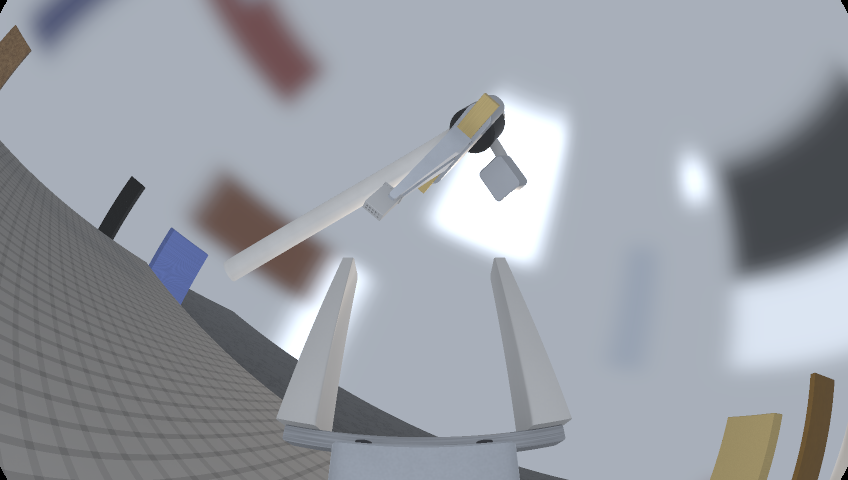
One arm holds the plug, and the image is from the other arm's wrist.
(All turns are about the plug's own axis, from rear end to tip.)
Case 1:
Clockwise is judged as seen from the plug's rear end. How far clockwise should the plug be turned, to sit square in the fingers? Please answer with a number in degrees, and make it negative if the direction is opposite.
-3
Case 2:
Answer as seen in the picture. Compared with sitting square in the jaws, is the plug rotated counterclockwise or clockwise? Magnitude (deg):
3° counterclockwise
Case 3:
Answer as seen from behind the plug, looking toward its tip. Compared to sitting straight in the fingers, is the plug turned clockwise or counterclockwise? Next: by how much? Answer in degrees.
3° clockwise
